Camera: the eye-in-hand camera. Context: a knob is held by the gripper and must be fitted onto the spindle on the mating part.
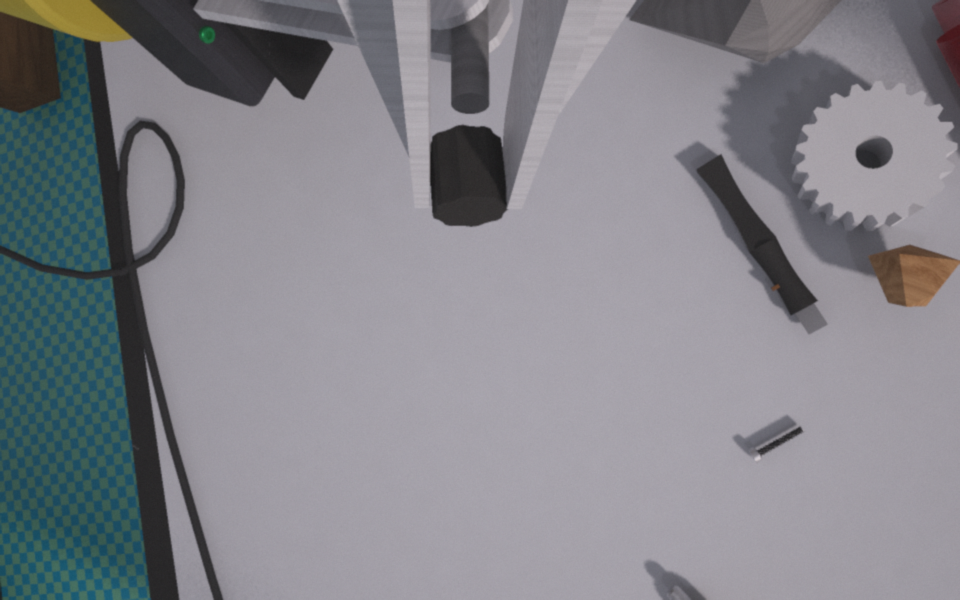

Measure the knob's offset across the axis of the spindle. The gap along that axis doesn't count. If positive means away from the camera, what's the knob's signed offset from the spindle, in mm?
+1 mm
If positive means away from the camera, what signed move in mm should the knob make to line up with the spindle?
-1 mm
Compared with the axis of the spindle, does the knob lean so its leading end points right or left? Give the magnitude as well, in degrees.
4.4° left
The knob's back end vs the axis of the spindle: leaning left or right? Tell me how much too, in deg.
4.4° right
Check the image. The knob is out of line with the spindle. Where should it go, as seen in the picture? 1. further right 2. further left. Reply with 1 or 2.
1
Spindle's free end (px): [470, 103]
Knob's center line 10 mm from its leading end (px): [468, 184]
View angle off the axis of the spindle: 58.6°
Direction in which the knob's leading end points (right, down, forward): [-0.08, -0.95, 0.29]
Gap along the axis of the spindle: 9 mm
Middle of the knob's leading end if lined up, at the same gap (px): [470, 140]
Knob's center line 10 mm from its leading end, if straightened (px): [464, 184]
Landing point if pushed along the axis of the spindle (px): [464, 106]
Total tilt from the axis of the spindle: 4.5°
